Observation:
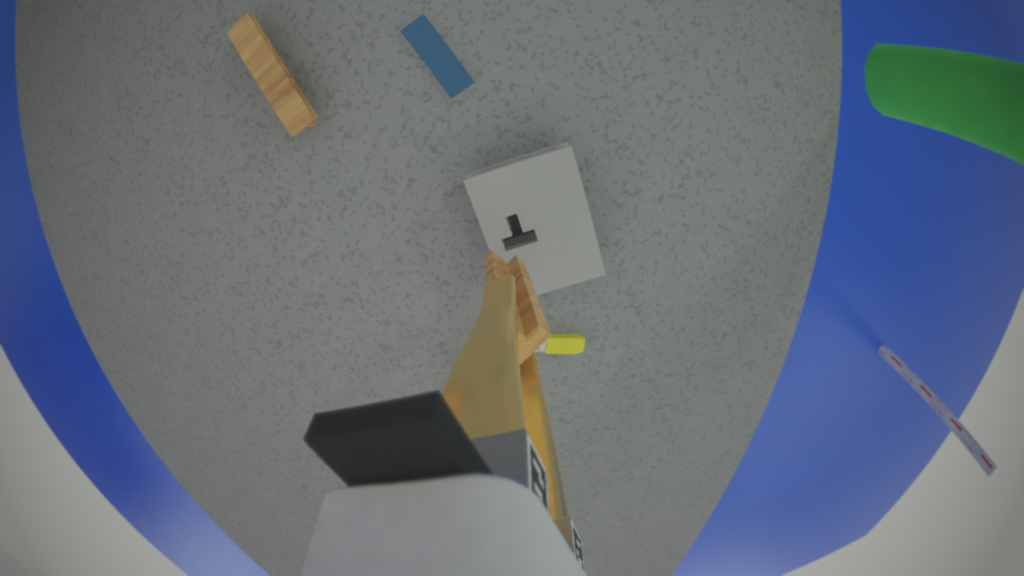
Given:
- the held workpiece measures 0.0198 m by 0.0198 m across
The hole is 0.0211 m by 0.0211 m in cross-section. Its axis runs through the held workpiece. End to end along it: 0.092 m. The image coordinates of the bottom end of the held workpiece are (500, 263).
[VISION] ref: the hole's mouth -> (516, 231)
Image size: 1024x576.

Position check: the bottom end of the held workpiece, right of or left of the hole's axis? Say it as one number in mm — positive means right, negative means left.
-10.7
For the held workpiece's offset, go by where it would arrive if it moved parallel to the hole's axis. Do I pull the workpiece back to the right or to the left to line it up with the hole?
right
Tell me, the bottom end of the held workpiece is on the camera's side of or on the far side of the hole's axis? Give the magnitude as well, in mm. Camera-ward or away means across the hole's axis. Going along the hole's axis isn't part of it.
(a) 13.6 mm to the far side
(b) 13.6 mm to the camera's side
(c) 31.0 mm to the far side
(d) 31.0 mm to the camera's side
a
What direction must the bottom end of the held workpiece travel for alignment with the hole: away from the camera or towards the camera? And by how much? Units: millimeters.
towards, 13.6 mm
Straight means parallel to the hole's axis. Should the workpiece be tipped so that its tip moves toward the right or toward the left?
Its tip should move toward the right.
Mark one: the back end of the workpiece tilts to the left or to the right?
right
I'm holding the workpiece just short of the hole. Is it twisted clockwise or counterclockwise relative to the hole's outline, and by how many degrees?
Counterclockwise, 28 degrees.
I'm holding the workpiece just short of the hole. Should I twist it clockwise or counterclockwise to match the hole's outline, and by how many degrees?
Clockwise, 28 degrees.
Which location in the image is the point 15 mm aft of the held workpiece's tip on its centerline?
(502, 271)
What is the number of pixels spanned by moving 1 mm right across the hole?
1.6
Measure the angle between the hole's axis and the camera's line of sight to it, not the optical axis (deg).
20°
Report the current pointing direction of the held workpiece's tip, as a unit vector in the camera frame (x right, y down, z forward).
[-0.08, -0.36, 0.93]
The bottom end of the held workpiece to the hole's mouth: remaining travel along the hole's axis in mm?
15.9 mm
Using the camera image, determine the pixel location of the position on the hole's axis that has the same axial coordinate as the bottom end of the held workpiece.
(517, 240)
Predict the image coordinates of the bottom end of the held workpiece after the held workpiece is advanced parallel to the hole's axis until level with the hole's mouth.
(500, 252)
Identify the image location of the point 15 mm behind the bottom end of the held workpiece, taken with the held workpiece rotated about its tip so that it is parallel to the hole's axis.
(500, 274)
